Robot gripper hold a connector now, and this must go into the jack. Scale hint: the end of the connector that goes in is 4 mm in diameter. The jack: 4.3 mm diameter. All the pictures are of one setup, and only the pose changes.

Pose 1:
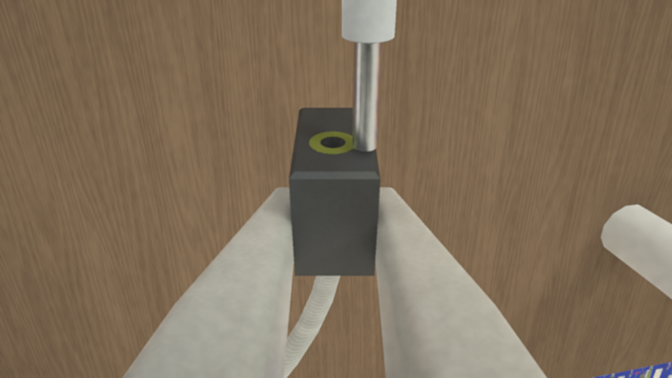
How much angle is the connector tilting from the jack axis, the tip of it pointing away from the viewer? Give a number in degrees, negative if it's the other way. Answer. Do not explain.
-1
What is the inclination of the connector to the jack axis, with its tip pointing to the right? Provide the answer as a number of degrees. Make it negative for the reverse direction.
0
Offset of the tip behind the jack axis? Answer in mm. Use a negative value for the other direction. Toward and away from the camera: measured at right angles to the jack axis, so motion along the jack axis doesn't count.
-2.4
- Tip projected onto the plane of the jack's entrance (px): [364, 149]
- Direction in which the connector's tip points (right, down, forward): [0.01, 0.84, 0.54]
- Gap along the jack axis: 0.2 mm

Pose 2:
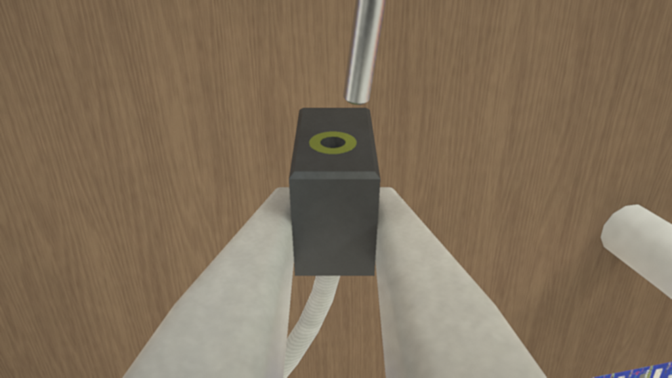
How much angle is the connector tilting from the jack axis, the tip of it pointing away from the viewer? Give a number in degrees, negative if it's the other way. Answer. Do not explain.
3
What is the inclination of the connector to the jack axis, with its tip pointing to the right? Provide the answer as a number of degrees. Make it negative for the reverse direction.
-6
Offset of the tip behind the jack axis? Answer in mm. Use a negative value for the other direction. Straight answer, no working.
-3.9
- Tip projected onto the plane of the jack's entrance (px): [354, 154]
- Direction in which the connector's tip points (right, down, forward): [-0.11, 0.80, 0.60]
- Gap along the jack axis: 9.1 mm

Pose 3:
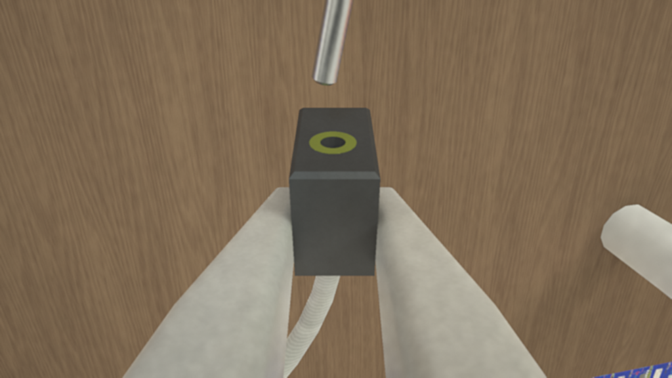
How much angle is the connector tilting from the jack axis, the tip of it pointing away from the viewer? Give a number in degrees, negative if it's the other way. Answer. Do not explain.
0
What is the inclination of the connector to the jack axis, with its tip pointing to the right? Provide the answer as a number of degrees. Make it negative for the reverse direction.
-11
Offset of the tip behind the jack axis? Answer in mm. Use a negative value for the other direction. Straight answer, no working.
-0.2
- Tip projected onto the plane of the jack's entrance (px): [324, 143]
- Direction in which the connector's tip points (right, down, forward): [-0.19, 0.82, 0.53]
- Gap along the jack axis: 10.5 mm

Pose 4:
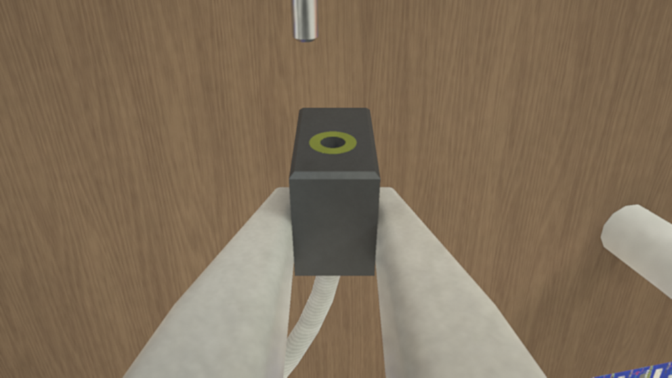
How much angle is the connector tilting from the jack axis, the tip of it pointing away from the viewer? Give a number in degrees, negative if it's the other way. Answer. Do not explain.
0
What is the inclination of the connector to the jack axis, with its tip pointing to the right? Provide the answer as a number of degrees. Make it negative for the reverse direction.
0
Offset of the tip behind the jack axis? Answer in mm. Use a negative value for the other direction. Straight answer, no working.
2.1
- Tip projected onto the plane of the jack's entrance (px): [308, 136]
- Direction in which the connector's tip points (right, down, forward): [0.00, 0.84, 0.55]
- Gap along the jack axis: 16.4 mm
